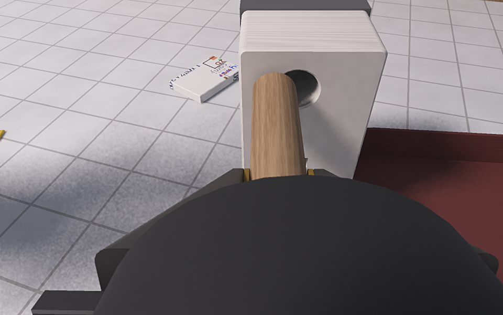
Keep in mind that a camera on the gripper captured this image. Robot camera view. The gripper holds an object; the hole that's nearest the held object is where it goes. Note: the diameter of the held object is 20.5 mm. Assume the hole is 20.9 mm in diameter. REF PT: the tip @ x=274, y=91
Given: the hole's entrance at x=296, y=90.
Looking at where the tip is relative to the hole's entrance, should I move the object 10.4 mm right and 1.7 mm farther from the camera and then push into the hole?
Yes. It's already straight, so go ahead.
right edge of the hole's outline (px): x=318, y=88
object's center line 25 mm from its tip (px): x=275, y=125
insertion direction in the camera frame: [0.02, -0.70, 0.71]
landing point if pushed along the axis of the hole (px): x=274, y=90
